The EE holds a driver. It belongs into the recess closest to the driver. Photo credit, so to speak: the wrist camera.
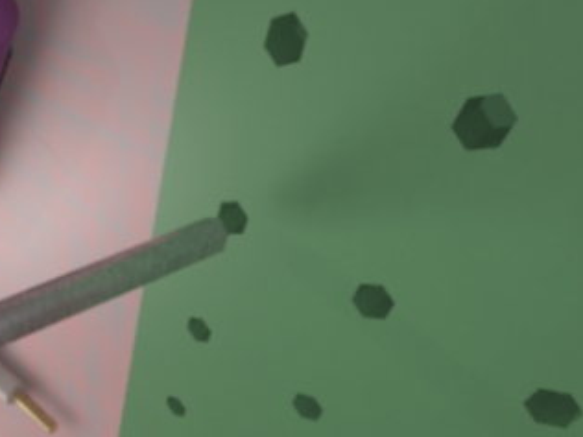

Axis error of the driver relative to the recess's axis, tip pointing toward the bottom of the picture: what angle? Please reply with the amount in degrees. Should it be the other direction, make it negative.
9
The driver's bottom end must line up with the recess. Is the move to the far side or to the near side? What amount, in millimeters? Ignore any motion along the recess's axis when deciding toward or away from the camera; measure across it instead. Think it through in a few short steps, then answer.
Tip at [217, 233], recess at [232, 218]
Gap along the axis ≈ 5.2 mm
Pushed straight in, it lands at [242, 216]
Its miss has a component of 9.5 px to the near side
Scale that way ≈ 6.02 px/mm
Offset = 9.5 / 6.02 = 1.6 mm
=> Far side, 1.6 mm
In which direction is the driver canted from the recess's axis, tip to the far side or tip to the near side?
Near side
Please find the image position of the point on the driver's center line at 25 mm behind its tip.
[48, 303]
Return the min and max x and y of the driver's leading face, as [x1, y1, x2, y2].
[205, 216, 229, 250]
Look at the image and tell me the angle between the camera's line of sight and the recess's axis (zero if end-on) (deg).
44 degrees
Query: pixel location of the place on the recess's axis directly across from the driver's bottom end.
[207, 235]
